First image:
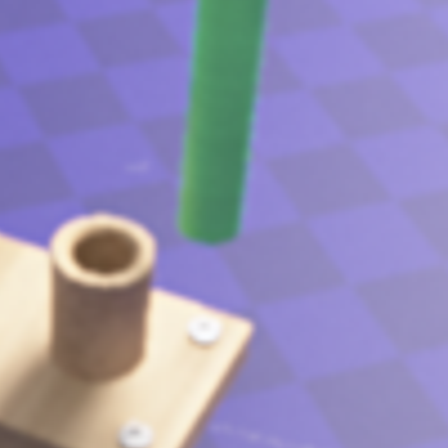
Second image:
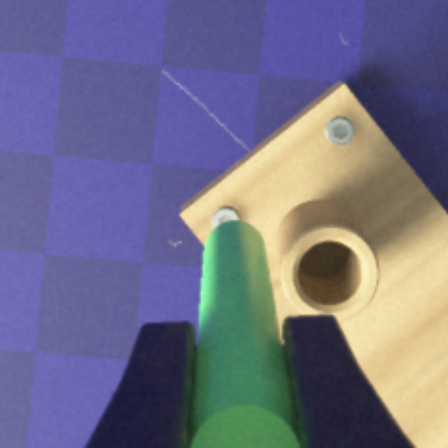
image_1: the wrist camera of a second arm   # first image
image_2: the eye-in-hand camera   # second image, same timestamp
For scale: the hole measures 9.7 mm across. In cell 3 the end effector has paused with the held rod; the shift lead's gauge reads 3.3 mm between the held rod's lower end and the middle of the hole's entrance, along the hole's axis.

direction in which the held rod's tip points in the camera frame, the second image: [-0.01, 0.00, 1.00]
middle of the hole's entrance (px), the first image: (103, 249)
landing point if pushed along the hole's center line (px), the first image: (207, 242)
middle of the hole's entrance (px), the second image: (330, 274)

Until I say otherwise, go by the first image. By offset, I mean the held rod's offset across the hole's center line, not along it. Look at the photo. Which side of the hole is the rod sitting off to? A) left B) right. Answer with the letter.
B

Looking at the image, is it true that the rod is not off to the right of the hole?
No
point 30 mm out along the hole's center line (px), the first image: (112, 73)
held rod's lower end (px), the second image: (235, 251)

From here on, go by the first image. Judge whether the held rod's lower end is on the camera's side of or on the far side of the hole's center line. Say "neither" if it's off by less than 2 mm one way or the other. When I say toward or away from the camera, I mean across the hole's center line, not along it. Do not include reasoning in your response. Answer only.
far side
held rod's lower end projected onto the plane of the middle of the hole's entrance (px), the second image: (234, 245)
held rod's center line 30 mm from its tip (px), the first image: (227, 45)
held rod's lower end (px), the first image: (209, 224)

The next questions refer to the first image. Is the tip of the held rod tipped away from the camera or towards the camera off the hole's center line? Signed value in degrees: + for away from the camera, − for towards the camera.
0
